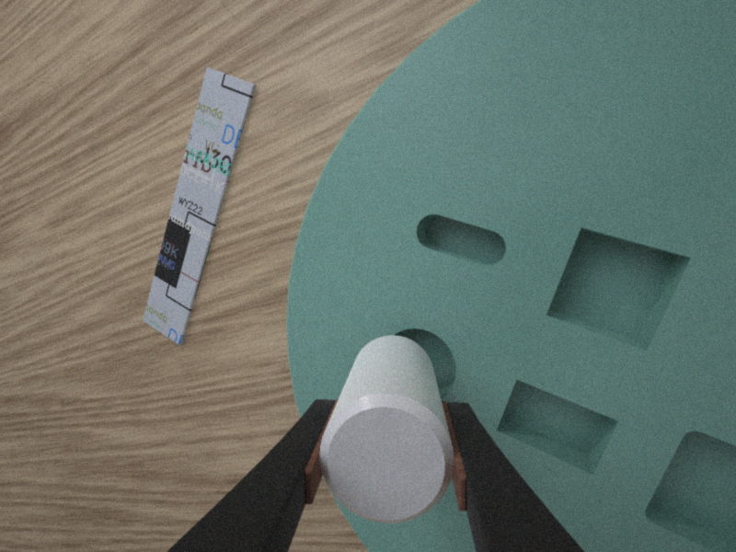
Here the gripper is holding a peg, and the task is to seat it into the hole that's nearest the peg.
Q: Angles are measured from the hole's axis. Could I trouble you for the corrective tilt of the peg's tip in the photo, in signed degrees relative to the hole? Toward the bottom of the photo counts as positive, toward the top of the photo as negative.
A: -2.5°
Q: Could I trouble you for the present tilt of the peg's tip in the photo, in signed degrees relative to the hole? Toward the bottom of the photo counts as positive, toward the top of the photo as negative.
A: +2.5°
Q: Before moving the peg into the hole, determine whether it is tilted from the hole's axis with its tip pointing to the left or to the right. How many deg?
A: left, 16.8 degrees
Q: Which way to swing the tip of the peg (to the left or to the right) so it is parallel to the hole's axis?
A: right
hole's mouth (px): [417, 366]
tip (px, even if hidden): [393, 373]
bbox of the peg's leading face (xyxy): [359, 340, 427, 406]
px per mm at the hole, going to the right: 3.1
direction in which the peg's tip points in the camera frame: [0.09, -0.07, 0.99]
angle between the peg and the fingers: 0.0 degrees
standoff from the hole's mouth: 7.9 mm
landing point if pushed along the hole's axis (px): [400, 365]
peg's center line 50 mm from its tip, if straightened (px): [309, 461]
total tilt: 17.0 degrees
